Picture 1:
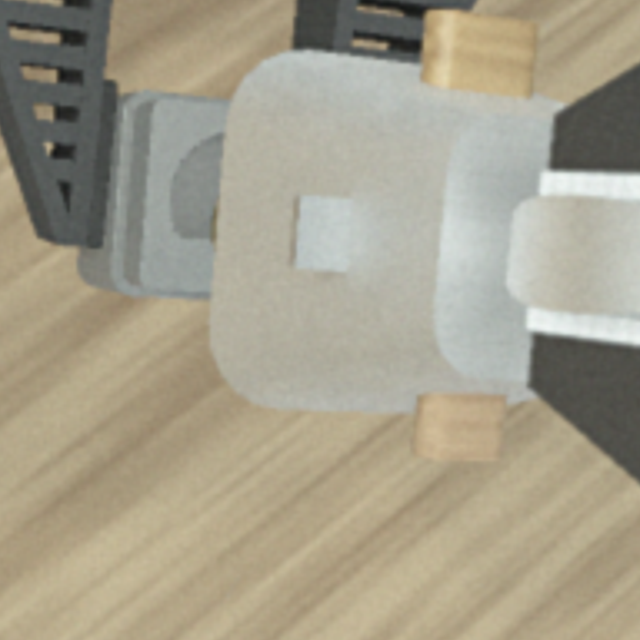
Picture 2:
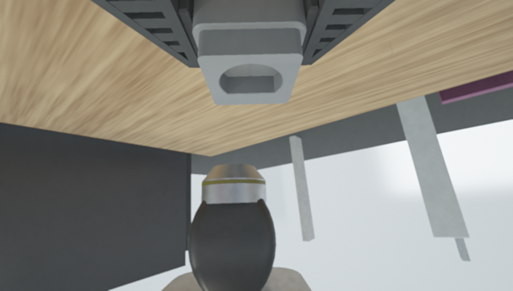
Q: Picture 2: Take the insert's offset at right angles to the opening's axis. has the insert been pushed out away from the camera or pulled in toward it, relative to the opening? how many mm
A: pushed out away from the camera, 3.7 mm
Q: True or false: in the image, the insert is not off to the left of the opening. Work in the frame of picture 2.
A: False
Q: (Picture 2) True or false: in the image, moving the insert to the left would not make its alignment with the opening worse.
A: False
